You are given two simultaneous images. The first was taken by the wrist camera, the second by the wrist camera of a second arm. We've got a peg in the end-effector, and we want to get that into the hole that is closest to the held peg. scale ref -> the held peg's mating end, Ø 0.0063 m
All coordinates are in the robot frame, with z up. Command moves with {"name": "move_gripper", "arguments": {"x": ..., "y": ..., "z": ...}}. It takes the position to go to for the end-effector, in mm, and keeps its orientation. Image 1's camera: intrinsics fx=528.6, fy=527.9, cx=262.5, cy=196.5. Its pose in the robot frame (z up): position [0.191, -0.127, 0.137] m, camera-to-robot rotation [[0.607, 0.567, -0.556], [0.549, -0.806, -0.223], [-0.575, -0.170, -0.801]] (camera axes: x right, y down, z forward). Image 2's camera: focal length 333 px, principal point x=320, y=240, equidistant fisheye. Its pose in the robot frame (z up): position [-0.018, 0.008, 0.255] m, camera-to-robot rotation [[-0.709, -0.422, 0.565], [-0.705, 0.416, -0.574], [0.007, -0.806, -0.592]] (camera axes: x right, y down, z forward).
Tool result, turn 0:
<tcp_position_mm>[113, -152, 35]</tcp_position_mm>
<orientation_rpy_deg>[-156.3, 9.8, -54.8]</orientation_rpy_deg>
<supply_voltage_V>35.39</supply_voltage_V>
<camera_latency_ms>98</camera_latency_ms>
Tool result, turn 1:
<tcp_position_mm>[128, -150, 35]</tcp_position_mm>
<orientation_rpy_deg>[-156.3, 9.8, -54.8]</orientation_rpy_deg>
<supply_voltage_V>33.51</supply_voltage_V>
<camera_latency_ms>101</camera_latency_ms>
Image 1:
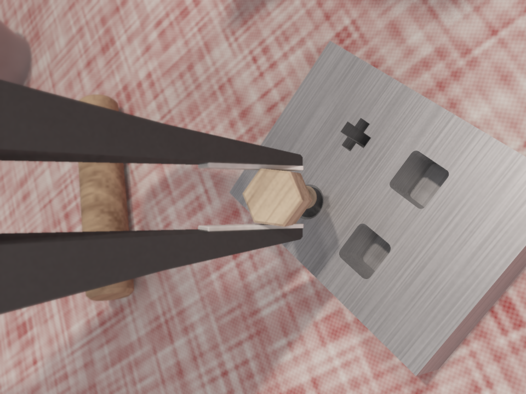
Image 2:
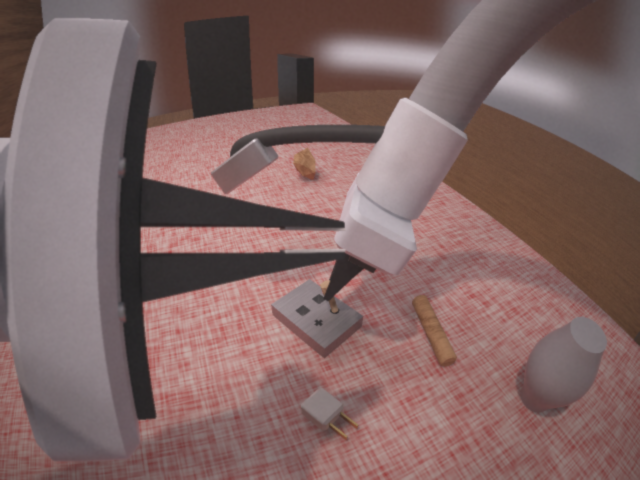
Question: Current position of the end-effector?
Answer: [128, -150, 35]
